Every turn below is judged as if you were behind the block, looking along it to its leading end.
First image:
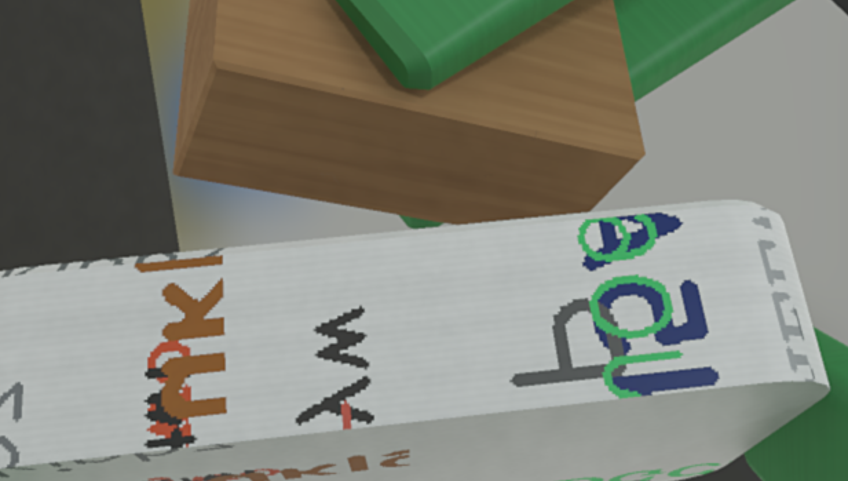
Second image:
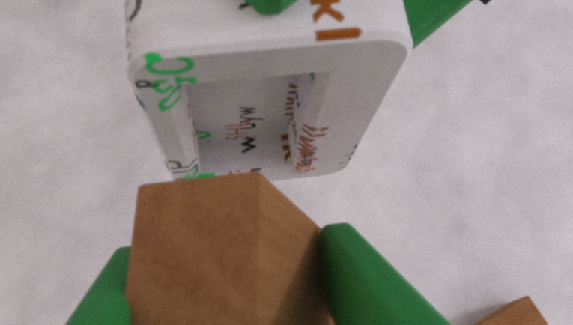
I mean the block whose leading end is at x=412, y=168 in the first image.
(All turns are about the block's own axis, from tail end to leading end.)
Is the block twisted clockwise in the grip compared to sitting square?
No
